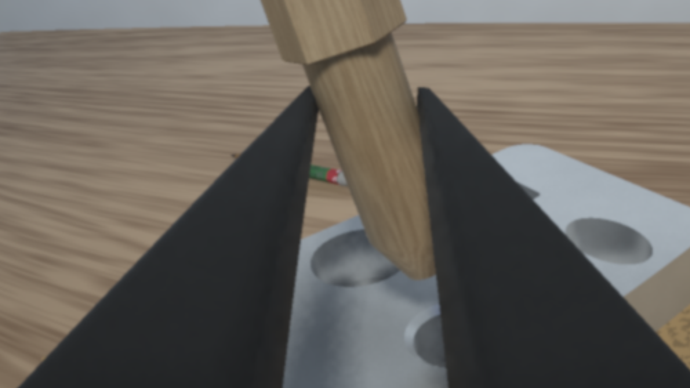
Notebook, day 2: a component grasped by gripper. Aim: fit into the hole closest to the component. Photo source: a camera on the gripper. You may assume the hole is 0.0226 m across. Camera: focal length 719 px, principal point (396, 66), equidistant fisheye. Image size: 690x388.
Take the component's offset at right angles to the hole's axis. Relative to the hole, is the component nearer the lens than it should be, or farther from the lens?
Farther
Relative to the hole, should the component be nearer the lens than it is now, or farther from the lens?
Nearer
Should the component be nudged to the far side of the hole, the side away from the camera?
No
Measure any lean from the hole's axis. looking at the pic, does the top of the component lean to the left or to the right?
left
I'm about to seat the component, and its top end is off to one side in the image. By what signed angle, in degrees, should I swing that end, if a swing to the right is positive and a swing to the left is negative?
10°
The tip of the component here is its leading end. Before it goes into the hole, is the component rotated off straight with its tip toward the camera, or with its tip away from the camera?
It's rotated with its tip toward the camera.
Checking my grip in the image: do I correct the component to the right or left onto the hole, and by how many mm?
Right, 5 mm
